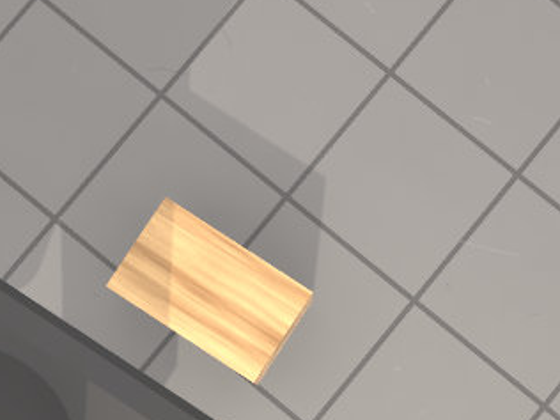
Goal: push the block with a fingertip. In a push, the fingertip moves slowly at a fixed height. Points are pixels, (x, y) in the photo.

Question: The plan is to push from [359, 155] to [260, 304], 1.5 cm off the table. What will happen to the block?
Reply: It slides, and turns clockwise by about 20° (seen from above).
